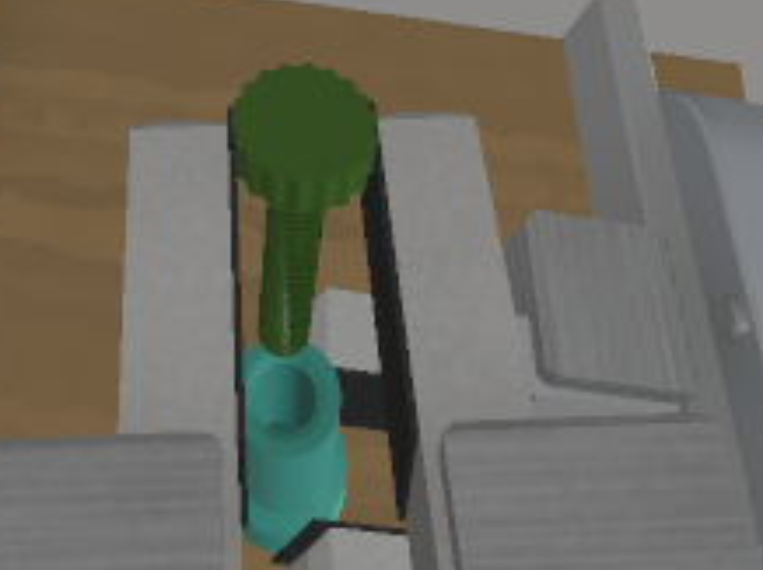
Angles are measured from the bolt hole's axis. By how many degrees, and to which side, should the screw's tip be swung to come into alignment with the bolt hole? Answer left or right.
2 degrees, right

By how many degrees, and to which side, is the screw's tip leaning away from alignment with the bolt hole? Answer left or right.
2 degrees, left

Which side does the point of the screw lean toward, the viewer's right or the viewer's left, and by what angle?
The viewer's left, 2°

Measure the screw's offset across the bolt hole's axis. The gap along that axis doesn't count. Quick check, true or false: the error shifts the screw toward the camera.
False

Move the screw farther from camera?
No

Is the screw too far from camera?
Yes

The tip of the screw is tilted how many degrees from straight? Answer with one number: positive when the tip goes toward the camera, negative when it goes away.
+13°

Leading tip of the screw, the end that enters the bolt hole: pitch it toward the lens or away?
Away
